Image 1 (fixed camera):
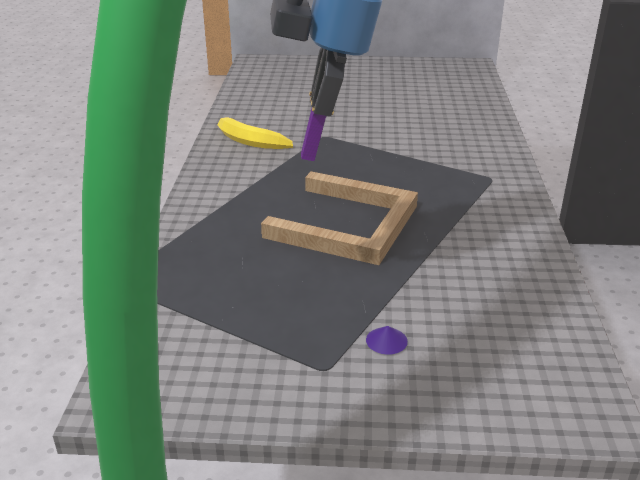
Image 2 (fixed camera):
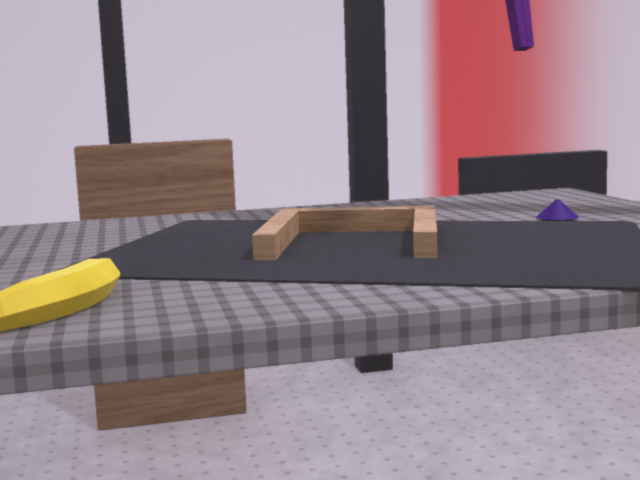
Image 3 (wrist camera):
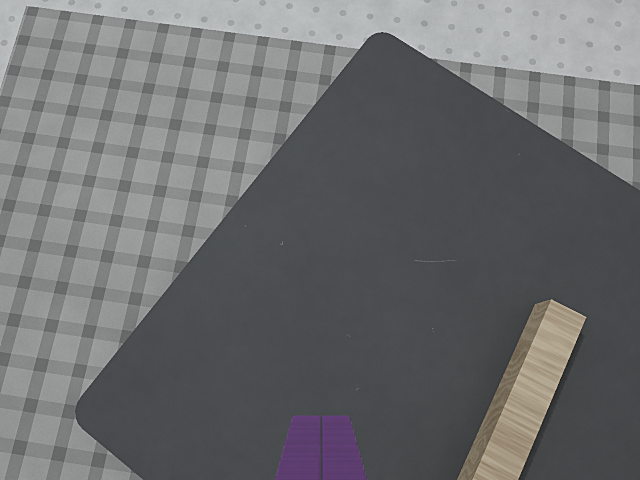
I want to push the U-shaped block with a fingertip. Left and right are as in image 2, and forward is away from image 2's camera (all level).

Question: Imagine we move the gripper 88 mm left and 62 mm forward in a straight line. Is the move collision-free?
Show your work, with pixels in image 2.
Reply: Path of the gripper's tip: (523, 48) to (419, 54)
Height above the table: 171 mm to 171 mm
Nothing is in the way.
Answer: Yes
